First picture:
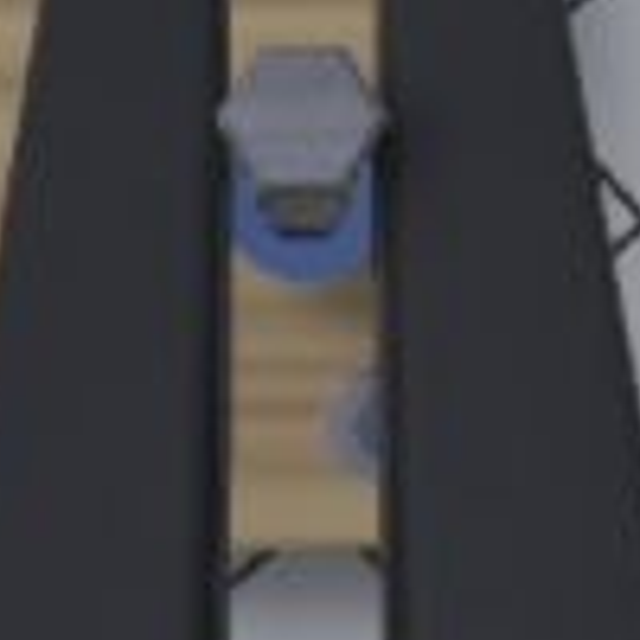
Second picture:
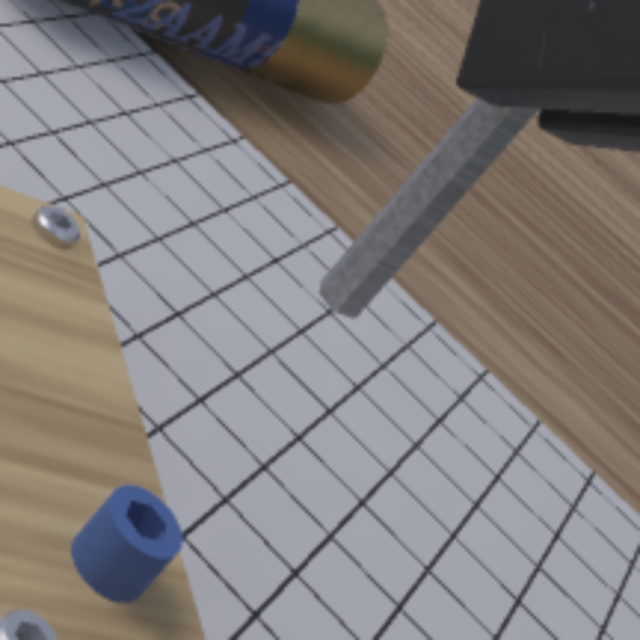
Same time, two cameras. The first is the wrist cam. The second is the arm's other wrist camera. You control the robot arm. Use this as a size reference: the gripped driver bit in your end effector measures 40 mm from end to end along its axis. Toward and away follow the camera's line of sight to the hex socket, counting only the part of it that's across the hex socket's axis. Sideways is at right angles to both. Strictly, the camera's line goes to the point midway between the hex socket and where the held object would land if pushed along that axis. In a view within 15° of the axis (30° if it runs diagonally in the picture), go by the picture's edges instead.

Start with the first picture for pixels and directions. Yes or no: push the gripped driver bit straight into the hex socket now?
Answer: Yes. It's lined up and straight, so slide it straight in.

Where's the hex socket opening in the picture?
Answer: [303, 197]

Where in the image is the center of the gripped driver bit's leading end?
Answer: [302, 177]

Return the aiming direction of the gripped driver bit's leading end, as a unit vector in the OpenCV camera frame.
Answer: [0.01, 0.09, 1.00]

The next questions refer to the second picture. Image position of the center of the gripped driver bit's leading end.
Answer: [336, 301]

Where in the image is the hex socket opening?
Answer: [146, 520]

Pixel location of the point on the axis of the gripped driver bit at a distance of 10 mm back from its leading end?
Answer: [417, 208]

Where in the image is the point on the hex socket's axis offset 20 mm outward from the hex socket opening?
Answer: [289, 356]

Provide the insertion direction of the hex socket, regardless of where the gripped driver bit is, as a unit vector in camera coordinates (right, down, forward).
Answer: [-0.57, 0.75, 0.34]

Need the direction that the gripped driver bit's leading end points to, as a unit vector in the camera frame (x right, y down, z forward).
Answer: [-0.57, 0.75, 0.34]

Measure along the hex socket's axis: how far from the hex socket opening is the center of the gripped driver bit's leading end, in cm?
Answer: 2.61 cm

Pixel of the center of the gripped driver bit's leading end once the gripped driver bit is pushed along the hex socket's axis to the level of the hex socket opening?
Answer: [146, 521]

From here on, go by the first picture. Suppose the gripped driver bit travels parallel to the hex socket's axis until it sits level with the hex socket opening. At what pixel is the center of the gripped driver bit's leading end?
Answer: [303, 198]
